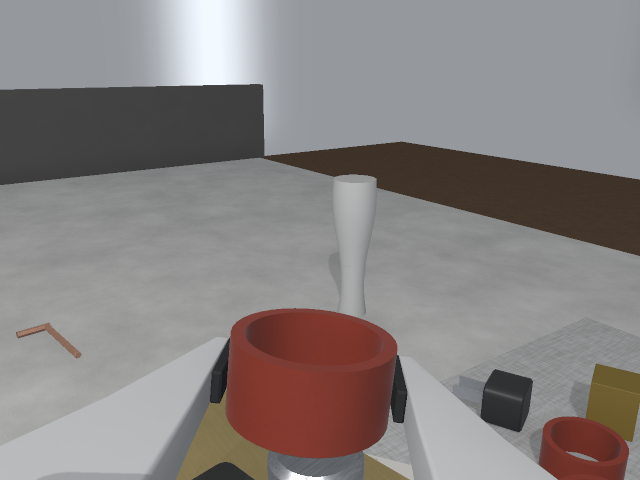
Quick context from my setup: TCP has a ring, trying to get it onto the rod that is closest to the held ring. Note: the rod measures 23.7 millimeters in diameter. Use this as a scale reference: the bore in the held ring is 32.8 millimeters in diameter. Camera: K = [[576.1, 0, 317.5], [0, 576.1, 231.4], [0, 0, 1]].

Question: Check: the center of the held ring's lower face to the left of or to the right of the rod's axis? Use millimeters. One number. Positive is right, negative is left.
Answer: -2.3
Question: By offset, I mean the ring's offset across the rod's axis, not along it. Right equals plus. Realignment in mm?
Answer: 2.3 mm
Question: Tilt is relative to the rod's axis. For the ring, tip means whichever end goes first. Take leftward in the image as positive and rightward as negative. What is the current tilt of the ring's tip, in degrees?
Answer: 5°
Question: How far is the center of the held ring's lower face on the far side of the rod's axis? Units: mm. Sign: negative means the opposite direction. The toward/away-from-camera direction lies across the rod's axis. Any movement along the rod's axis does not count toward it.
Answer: 2.1
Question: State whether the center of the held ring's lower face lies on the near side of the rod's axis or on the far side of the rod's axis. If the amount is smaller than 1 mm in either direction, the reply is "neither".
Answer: far side
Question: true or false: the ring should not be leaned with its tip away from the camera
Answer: false
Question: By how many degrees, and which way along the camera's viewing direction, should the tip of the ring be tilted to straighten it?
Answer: 5° away from the camera
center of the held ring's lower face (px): (306, 411)
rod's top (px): (315, 449)
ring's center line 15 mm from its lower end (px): (312, 354)
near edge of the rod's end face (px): (316, 476)
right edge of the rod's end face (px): (356, 449)
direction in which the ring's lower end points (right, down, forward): [-0.10, 0.98, 0.19]
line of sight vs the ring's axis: 62 degrees
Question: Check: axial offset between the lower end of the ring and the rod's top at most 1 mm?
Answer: no
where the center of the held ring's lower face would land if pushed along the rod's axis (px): (306, 443)
